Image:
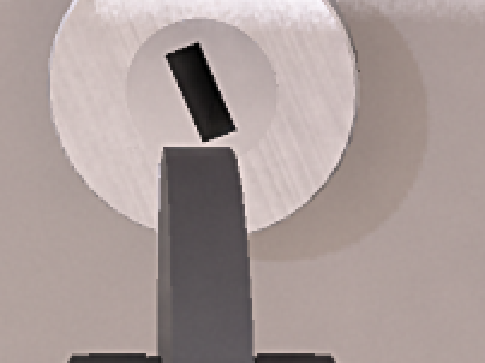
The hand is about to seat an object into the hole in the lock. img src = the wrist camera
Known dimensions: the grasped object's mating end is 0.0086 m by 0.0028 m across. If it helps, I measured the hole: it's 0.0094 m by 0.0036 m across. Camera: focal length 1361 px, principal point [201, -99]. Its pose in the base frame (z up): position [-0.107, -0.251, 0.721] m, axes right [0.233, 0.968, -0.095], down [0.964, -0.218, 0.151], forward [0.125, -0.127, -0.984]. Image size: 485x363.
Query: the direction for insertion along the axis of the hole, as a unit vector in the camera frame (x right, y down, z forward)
[0.10, -0.15, 0.98]
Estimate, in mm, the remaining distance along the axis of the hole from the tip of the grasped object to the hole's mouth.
24 mm
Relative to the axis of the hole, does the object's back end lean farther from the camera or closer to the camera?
closer
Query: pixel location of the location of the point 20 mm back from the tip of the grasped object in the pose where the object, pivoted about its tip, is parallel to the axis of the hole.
[138, 294]
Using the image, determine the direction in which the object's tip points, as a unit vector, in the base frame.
[0.01, -0.16, -0.99]
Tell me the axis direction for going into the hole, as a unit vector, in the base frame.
[0.00, 0.00, -1.00]
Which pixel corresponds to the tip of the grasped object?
[174, 182]
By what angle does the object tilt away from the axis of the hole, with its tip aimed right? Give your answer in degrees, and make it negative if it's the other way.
-7.7
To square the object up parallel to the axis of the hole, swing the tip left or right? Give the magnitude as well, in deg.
7.7° right
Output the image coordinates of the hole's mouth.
[201, 92]
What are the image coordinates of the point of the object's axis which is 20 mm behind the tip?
[187, 281]
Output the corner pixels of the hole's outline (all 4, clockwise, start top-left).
[164, 54], [198, 41], [237, 130], [203, 143]
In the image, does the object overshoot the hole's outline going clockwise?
Yes.
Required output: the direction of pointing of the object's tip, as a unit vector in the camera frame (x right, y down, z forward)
[-0.06, -0.11, 0.99]
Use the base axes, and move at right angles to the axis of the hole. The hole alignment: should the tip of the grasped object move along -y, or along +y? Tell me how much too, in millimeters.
0 mm
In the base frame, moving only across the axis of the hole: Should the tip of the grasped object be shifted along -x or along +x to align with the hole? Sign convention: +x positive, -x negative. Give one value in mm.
0
